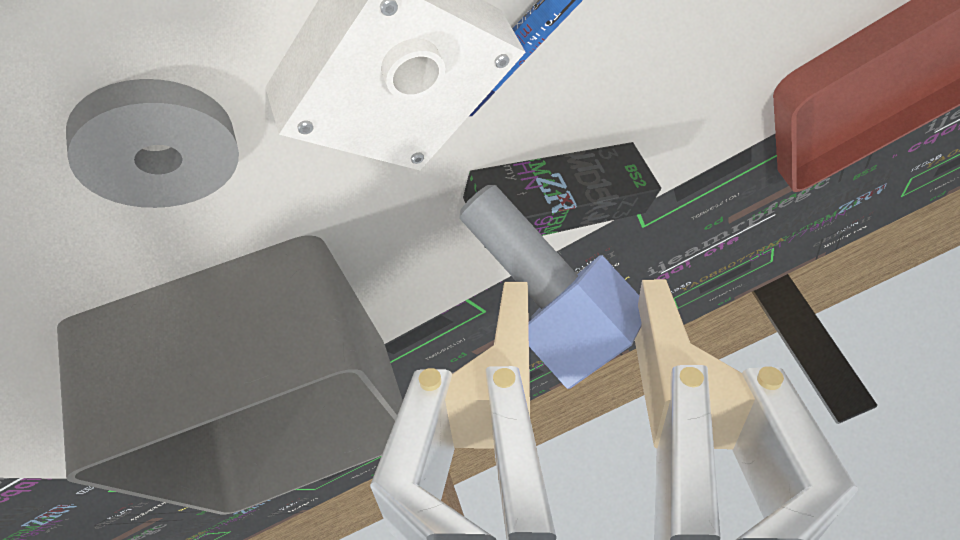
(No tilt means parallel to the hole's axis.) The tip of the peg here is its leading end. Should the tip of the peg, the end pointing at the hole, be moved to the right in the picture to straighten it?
Yes
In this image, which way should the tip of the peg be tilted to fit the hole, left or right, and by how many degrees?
Right, 18 degrees
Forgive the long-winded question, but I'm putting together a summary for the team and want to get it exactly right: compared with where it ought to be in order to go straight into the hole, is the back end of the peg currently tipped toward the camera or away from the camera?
Away
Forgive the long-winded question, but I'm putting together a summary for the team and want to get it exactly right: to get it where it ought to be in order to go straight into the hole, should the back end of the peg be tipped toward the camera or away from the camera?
Toward
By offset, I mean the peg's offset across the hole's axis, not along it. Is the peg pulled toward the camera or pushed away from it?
pushed
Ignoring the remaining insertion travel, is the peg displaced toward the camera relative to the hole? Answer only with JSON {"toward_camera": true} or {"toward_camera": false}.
{"toward_camera": false}
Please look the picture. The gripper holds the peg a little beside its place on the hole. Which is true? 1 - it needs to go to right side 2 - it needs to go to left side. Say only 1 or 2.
2
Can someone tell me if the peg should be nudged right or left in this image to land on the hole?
It should be nudged left.
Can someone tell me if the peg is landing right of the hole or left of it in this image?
It's landing right of it.
